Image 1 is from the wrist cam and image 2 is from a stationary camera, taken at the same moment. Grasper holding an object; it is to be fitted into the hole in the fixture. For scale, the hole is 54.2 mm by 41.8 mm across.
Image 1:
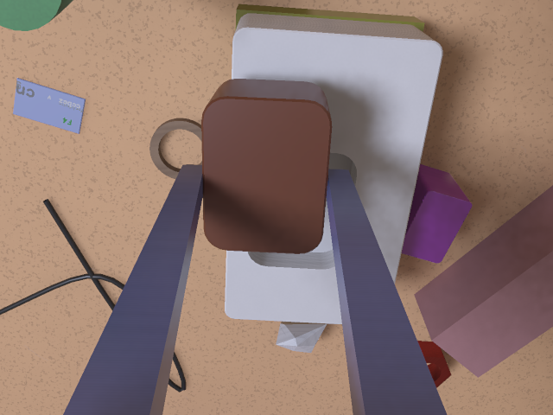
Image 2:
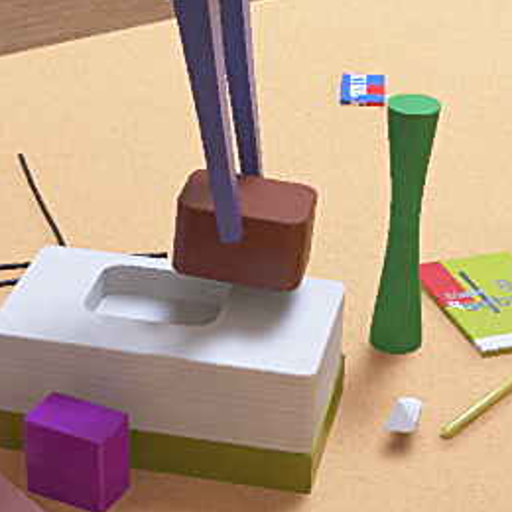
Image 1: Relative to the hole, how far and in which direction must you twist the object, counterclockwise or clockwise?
Twist it 1.8° clockwise.
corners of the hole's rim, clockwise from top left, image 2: (107, 261), (235, 278), (212, 329), (77, 311)
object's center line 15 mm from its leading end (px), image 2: (244, 228)
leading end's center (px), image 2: (241, 262)

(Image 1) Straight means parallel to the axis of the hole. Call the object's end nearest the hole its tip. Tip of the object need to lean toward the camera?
Yes

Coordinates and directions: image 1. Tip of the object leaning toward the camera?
No
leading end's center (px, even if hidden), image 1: (269, 151)

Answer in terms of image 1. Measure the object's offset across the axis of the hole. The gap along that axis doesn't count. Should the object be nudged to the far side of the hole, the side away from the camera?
Yes

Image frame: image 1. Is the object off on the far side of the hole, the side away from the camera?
No
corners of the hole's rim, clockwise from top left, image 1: (252, 147), (360, 154), (342, 270), (246, 265)
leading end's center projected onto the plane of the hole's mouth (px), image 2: (240, 286)
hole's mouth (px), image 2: (158, 294)
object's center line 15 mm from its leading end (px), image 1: (267, 165)

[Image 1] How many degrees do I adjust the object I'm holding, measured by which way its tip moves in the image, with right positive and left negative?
-2.1°

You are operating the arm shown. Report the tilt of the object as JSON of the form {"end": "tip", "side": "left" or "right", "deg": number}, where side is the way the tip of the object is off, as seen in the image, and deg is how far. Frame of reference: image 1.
{"end": "tip", "side": "right", "deg": 2.1}
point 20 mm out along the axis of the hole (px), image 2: (158, 249)
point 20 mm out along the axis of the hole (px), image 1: (302, 238)
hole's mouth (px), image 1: (300, 212)
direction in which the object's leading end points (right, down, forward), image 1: [0.03, -0.40, 0.91]
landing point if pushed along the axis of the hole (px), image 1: (269, 140)
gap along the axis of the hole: 10.9 mm
